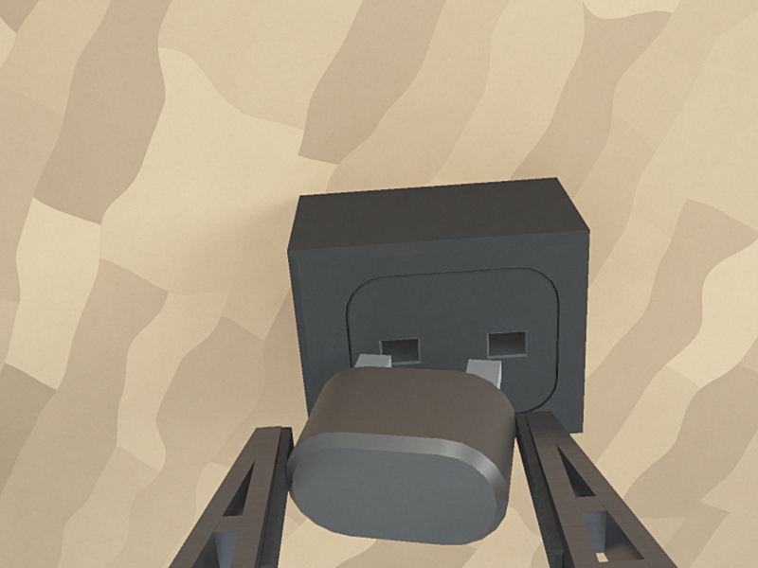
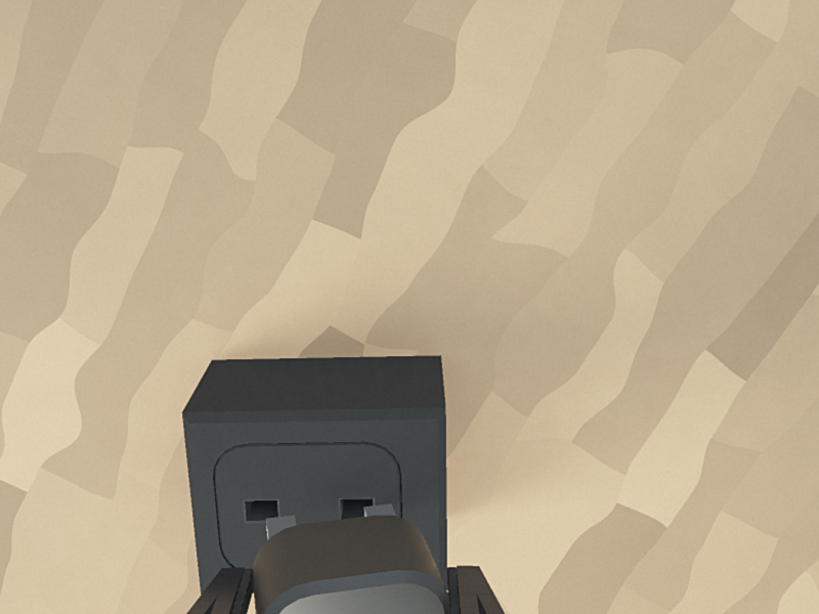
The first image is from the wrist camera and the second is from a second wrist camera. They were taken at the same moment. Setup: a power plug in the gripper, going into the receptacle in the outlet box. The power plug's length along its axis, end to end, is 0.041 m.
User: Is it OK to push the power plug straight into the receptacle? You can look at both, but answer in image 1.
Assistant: Not yet. Swing the power plug's rear end 12° right, pivoting on its leading end. Move the power plug 5.2 mm right. Then guide it straight in.

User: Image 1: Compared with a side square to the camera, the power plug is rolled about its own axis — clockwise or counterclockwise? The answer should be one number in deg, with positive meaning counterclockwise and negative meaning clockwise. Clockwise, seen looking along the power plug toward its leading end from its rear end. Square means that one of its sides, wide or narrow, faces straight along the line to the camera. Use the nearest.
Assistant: 16
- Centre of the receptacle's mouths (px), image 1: (453, 348)
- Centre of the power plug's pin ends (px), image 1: (430, 364)
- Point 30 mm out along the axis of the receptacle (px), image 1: (468, 433)
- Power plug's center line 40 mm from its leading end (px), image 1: (393, 492)
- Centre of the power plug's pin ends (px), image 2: (329, 517)
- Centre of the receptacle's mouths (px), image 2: (309, 510)
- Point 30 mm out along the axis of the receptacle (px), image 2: (293, 588)
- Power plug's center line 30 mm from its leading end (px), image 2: (349, 595)
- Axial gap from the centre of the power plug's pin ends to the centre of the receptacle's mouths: 4.6 mm
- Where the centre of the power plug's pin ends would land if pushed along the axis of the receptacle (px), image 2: (331, 507)
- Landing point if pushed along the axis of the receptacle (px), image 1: (428, 353)
